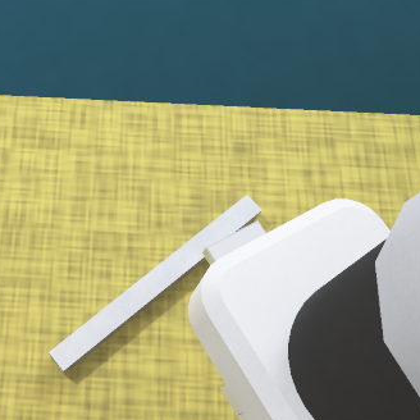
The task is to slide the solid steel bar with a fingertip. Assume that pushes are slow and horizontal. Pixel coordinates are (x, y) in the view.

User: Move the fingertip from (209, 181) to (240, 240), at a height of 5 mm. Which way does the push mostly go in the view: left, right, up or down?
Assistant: down

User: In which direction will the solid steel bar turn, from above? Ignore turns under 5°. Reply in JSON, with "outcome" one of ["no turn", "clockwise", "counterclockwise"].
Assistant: {"outcome": "clockwise"}
